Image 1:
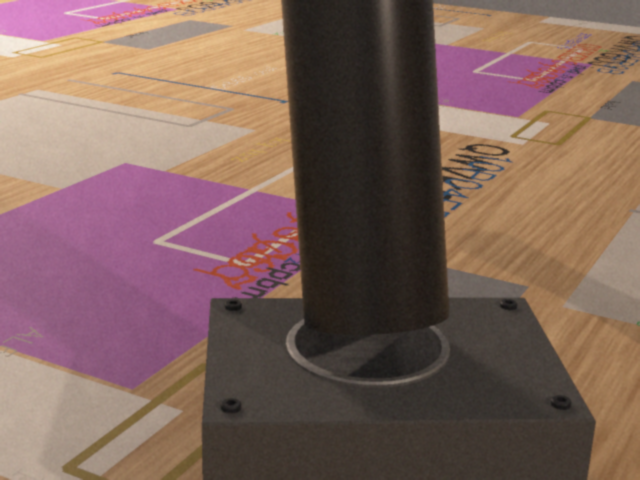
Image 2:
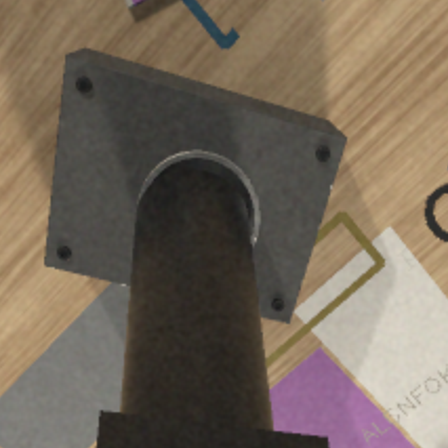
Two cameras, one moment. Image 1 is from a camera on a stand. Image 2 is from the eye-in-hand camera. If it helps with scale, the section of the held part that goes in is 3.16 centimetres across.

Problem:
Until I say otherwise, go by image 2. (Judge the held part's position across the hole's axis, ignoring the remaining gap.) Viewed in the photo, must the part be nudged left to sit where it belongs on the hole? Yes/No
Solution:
No
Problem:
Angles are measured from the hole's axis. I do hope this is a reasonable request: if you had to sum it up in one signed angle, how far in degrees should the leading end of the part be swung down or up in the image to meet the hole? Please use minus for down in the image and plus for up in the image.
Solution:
-16°
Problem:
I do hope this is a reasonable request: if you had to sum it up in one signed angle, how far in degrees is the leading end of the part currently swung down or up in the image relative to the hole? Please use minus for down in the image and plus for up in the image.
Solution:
+16°
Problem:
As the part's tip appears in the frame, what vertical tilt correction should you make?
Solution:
Tip tilted down
